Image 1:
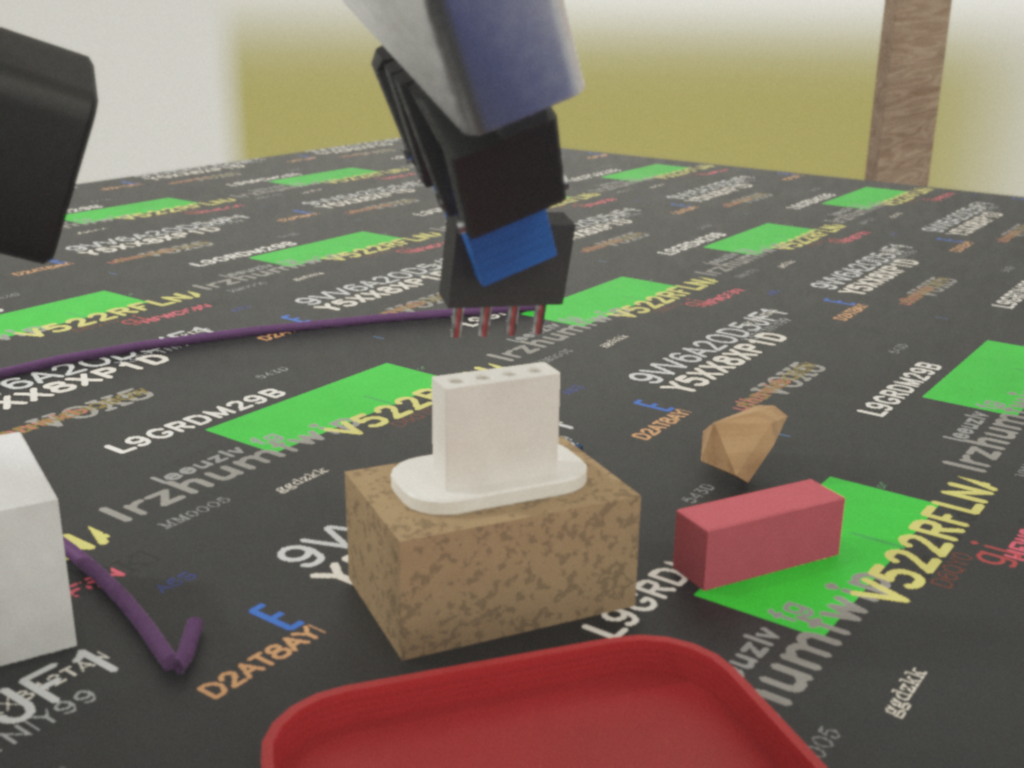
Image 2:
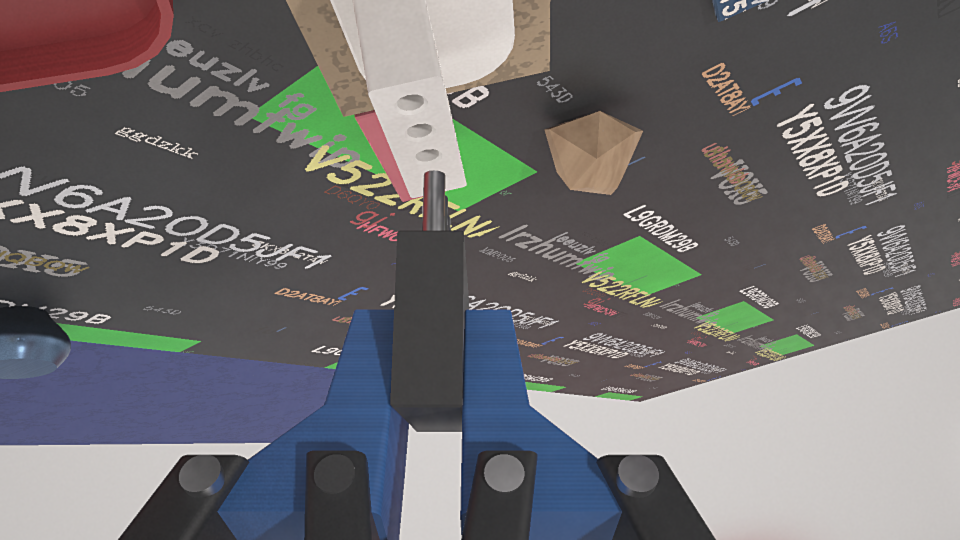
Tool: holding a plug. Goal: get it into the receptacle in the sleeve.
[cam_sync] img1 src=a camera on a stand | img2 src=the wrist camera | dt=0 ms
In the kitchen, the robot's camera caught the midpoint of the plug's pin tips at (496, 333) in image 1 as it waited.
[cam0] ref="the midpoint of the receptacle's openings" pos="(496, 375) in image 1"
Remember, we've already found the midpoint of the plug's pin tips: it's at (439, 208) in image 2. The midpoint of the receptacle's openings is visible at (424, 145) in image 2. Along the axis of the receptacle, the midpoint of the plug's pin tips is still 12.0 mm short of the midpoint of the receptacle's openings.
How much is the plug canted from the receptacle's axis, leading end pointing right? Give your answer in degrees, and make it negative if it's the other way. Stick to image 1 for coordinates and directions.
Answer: -6
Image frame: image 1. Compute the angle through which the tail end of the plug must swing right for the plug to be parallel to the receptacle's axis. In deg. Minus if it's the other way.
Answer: -6
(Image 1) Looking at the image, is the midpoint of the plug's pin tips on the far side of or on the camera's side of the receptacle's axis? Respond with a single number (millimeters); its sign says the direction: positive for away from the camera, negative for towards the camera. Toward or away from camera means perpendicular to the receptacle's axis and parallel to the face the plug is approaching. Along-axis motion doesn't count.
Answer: 0
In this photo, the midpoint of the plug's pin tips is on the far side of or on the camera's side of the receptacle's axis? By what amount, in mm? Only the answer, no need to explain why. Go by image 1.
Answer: 0 mm
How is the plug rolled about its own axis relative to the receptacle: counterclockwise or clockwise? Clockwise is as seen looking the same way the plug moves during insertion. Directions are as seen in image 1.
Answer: clockwise
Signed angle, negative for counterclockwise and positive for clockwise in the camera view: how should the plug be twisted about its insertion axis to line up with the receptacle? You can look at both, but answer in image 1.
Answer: -5°
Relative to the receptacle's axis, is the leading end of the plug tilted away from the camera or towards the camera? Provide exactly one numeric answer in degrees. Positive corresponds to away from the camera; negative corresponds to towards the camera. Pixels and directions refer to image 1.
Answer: 10
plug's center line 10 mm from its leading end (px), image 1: (501, 301)
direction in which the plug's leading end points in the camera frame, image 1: [-0.13, 0.87, 0.48]
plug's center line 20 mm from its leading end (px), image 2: (437, 327)
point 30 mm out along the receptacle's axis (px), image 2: (457, 312)
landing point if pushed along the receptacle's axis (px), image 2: (426, 145)
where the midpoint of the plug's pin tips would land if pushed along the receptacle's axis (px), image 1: (496, 374)
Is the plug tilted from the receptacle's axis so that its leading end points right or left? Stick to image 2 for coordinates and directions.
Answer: right
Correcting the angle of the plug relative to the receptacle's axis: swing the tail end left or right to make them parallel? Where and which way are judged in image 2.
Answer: right
